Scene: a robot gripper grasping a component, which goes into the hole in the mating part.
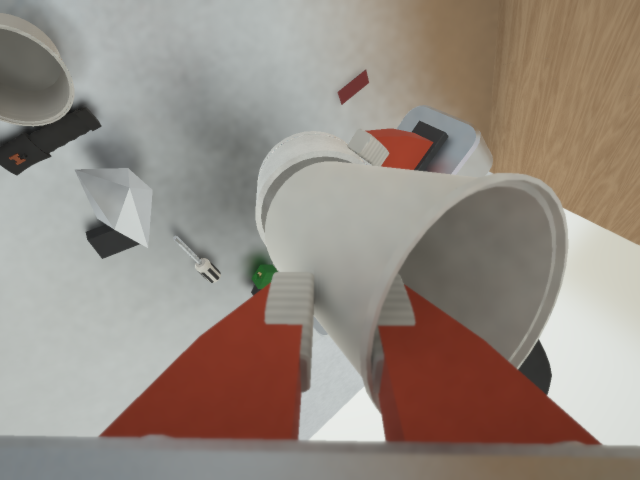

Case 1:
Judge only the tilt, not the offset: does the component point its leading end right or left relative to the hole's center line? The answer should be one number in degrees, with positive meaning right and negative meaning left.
-20
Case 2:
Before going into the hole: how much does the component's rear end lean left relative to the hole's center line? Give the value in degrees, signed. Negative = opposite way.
-20
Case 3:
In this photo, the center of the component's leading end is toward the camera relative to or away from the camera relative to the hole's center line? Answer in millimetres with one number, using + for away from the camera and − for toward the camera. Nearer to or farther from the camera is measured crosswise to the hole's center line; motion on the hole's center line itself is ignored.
-2.7
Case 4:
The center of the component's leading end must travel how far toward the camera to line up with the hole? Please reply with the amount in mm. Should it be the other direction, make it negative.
-2.7
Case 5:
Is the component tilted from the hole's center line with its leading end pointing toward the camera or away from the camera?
away
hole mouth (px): (322, 216)
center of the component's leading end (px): (327, 227)
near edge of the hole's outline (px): (302, 160)
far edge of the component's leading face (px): (346, 276)
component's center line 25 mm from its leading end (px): (361, 246)
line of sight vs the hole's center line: 28°
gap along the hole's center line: 15.3 mm
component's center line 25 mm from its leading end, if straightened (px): (339, 262)
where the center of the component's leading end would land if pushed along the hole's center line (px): (321, 210)
